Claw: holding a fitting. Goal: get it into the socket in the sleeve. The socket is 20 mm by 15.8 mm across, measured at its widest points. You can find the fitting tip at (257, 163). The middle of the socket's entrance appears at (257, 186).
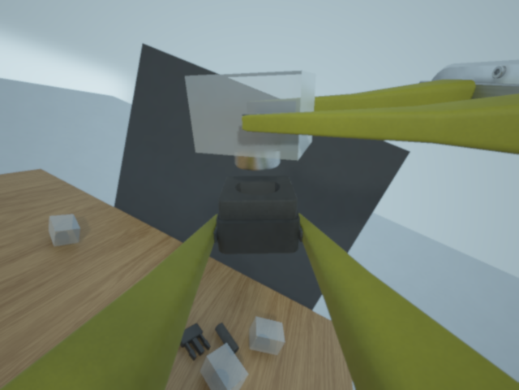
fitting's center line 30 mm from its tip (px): (255, 86)
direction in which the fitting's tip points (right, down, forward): [0.03, 0.91, 0.42]
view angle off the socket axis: 69.6 degrees
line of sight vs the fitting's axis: 72.7 degrees
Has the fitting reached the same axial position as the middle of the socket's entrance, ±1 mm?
no
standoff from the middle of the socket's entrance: 10.5 mm
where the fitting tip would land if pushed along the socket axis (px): (257, 186)
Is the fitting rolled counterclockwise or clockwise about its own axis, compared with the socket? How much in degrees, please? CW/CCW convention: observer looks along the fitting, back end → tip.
clockwise, 20.9 degrees
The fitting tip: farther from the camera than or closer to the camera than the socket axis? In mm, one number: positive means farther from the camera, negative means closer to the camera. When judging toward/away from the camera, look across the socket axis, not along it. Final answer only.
0.0
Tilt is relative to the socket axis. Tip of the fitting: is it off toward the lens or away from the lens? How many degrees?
Away from the lens, 2.4°
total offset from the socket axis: 0.0 mm
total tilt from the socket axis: 2.7 degrees
